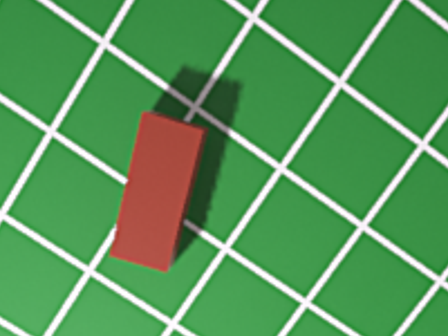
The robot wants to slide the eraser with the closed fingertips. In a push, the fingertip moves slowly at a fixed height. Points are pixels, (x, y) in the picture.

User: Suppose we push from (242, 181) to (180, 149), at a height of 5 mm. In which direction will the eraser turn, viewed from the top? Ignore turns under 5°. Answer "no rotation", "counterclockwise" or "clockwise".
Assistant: counterclockwise
